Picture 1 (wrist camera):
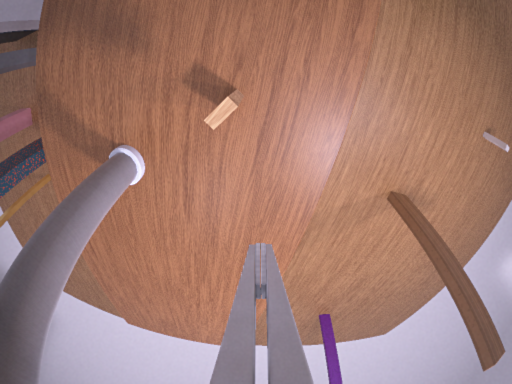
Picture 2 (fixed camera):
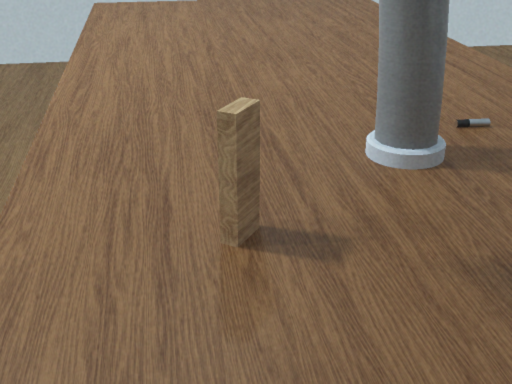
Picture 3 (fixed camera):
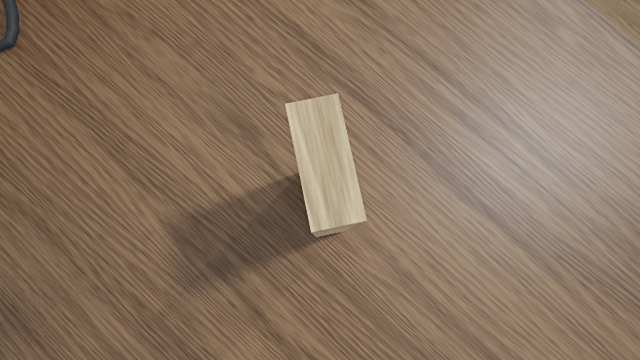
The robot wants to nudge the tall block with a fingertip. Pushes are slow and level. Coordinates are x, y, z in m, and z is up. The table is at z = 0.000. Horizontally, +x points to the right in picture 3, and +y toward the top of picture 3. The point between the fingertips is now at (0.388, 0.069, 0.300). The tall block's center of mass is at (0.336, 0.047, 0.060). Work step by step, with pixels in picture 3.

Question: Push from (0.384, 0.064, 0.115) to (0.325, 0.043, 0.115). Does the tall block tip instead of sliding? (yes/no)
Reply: Center of mass: (323, 187)
Path: (466, 114) to (292, 175)
The push is 0.115 m up, and the edge of the base is 0.010 m past the center of mass.
Tipping takes table friction over about 0.1, and most tables have more.
Answer: yes
